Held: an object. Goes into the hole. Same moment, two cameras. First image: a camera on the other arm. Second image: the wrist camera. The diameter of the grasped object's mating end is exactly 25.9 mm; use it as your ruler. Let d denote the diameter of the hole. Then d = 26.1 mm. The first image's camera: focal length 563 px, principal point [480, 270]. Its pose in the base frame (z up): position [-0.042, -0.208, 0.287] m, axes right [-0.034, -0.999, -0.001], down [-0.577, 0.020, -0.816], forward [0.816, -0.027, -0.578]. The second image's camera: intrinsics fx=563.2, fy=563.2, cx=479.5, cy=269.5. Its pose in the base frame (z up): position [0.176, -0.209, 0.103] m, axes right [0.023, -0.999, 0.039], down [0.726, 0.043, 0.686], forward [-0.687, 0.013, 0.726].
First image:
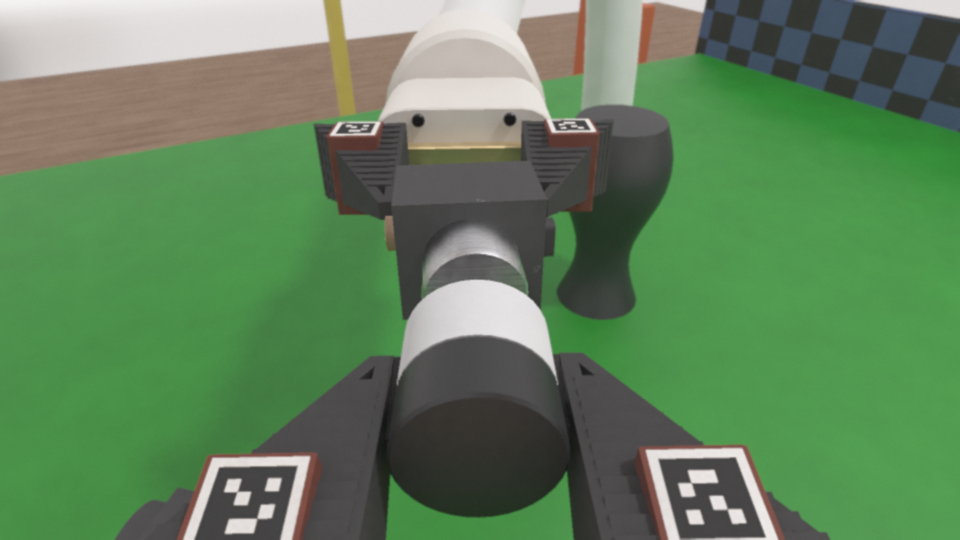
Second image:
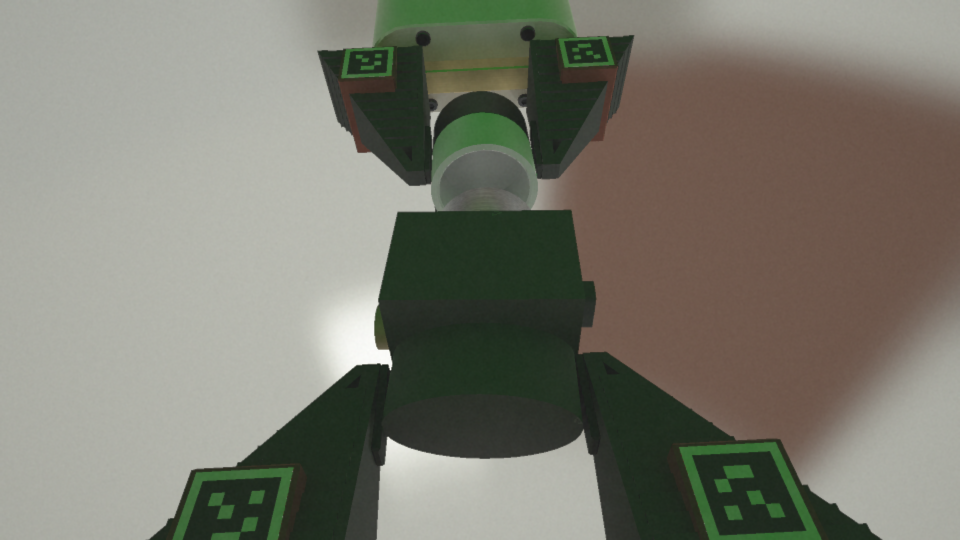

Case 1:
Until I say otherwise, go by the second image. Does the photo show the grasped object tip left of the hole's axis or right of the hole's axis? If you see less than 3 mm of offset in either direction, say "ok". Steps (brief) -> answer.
Tip at [487, 225], hole at [484, 191]
Gap along the axis ≈ 16.0 mm
Pushed straight in, it lands at [484, 191]
Its miss has a component of 0.2 px left
Scale that way ≈ 3.48 px/mm
Offset = 0.2 / 3.48 = 0.1 mm
Answer: ok
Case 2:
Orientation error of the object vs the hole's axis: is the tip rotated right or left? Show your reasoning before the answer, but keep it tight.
Tip at [487, 225]
50 mm back along its center line: [483, 379]
If it were straight, that would be at [498, 380]
The difference has a component of 15.8 px left
At about 4.97 px/mm, that's 15.8 / 4.97 = 3.2 mm
Its rear end leans asin(3.2 / 50) = 4° that way, so its tip points right
Answer: Right
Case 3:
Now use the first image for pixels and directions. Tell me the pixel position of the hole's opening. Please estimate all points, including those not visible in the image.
[476, 339]
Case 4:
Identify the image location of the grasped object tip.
[475, 298]
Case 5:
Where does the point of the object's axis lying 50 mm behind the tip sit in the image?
[464, 209]
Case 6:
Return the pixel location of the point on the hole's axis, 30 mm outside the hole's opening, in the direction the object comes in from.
[475, 267]
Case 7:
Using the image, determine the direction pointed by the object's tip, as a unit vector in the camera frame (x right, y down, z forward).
[0.08, 0.52, -0.85]
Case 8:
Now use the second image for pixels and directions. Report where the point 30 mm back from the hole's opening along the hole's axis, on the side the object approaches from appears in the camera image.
[490, 261]
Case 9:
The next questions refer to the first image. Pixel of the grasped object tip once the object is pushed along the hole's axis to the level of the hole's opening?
[476, 339]
